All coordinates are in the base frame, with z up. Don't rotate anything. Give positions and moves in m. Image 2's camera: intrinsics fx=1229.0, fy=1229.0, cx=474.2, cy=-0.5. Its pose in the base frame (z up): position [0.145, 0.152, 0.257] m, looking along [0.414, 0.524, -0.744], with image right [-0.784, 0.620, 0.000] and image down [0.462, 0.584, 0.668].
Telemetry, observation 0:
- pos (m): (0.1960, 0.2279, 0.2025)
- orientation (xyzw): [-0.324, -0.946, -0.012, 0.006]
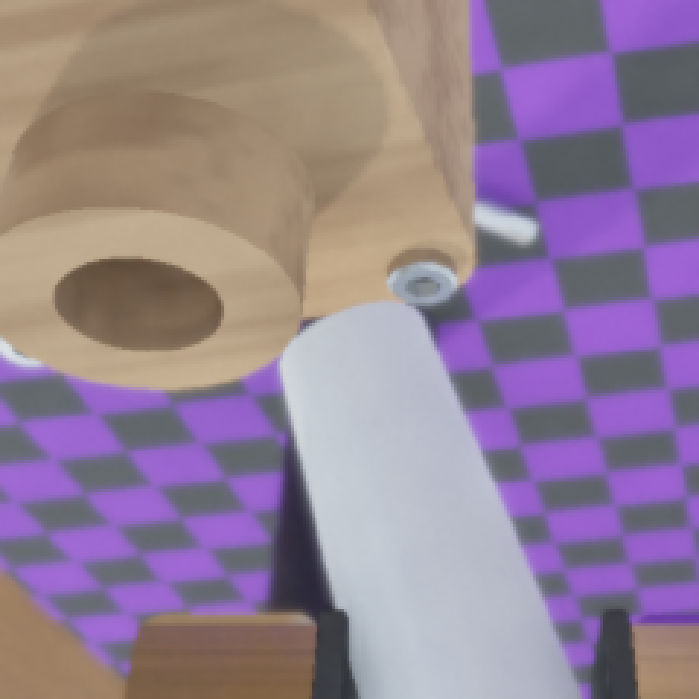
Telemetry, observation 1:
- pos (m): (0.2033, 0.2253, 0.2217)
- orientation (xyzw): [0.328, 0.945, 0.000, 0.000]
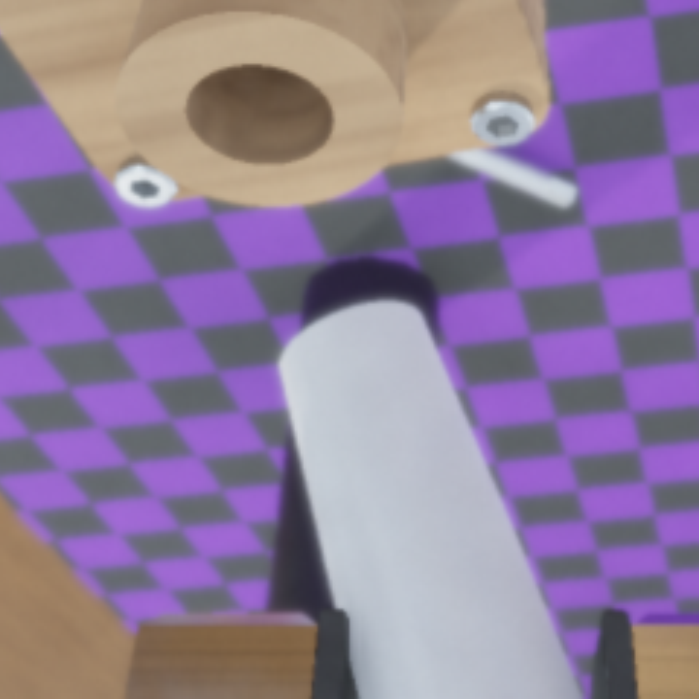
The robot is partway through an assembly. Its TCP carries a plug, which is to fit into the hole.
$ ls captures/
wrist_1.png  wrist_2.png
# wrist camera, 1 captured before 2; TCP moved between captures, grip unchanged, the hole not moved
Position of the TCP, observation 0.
(0.1960, 0.2279, 0.2025)
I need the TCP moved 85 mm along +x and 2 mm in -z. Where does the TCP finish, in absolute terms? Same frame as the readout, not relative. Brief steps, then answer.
Now at (0.2033, 0.2253, 0.2217)
Move by (0.0850, 0.0000, -0.0020)
x: 0.2033 + 0.0850 = 0.2883
y: 0.2253 + 0.0000 = 0.2253
z: 0.2217 - 0.0020 = 0.2197
Answer: (0.2883, 0.2253, 0.2197)
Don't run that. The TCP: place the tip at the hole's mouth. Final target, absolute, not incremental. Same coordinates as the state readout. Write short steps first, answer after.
Now at (0.2033, 0.2253, 0.2217)
Move by (0.0061, -0.0087, -0.0227)
x: 0.2033 + 0.0061 = 0.2094
y: 0.2253 - 0.0087 = 0.2166
z: 0.2217 - 0.0227 = 0.1990
Answer: (0.2094, 0.2166, 0.1990)
